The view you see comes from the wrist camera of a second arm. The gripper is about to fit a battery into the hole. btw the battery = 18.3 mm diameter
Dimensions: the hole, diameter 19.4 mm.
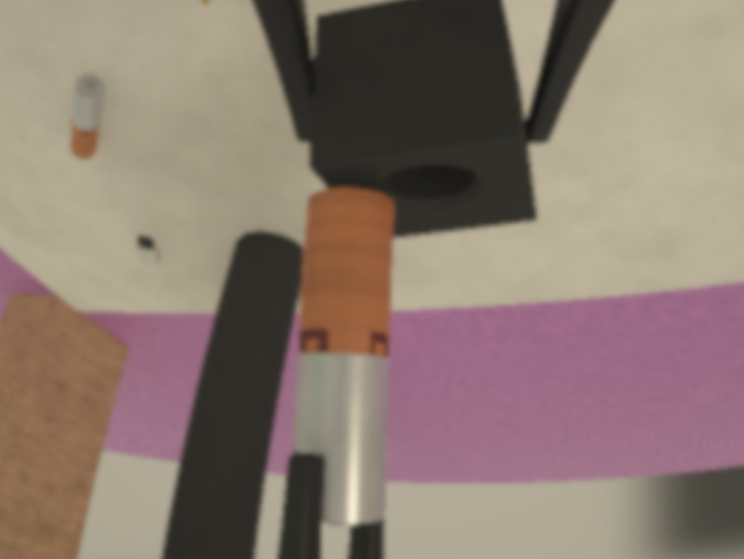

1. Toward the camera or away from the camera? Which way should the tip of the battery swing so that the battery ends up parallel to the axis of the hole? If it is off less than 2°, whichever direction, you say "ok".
away
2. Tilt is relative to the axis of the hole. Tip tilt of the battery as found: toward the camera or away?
As found, the tip is tilted 5° toward the camera.
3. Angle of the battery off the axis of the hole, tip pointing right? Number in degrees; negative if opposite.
3
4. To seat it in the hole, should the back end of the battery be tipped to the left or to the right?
right
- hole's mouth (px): (430, 189)
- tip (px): (350, 201)
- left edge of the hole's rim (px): (385, 190)
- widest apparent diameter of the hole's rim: 91 px
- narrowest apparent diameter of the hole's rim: 37 px
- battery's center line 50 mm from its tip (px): (340, 442)
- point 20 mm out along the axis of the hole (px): (434, 279)
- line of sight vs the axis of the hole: 66°
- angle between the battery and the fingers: 5°
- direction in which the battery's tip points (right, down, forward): [0.03, -0.92, 0.38]
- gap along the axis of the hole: 2 mm
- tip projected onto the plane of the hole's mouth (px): (350, 190)
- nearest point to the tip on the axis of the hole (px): (431, 199)
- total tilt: 6°
